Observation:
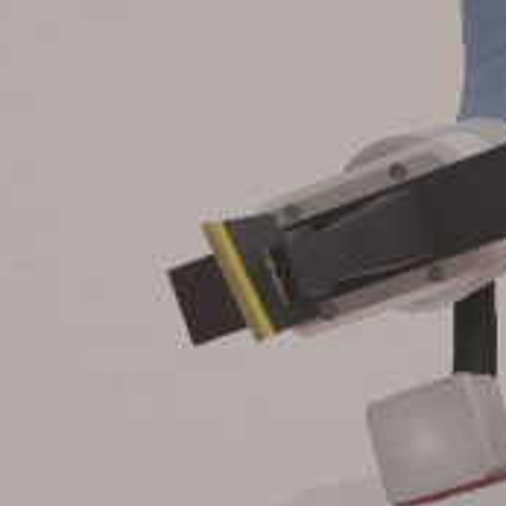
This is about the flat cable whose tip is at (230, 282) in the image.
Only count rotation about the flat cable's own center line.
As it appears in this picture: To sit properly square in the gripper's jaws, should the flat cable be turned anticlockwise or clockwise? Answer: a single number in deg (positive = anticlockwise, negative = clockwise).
-7.2
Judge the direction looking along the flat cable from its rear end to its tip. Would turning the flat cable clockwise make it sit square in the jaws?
No
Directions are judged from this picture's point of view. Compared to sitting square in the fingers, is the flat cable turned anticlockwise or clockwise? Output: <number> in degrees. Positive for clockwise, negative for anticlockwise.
-7.2
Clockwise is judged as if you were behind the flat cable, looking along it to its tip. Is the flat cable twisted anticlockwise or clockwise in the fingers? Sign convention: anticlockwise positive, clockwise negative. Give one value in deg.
-7.2
